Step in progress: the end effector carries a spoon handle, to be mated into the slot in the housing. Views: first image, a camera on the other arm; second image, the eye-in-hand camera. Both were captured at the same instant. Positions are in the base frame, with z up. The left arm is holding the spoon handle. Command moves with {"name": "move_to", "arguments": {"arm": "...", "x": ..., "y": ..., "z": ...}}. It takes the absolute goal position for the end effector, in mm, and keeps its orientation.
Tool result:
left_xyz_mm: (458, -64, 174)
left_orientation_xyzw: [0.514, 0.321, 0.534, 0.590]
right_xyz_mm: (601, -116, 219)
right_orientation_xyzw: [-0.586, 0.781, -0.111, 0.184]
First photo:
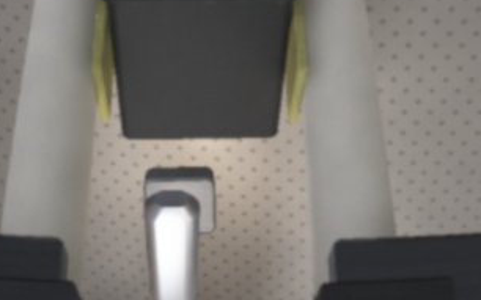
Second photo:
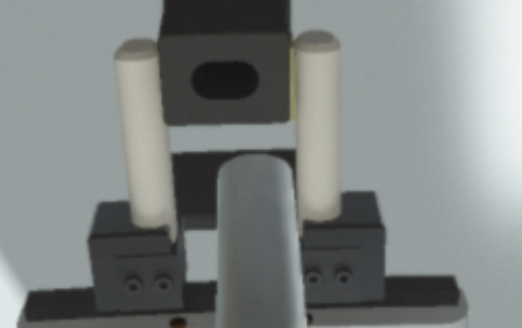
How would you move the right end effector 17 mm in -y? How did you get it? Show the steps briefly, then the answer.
Now at (601, -116, 219)
Move by (0, -17, 0)
x: 601 + 0 = 601
y: -116 - 17 = -133
z: 219 + 0 = 219
So: {"name": "move_to", "arguments": {"arm": "right", "x": 601, "y": -133, "z": 219}}
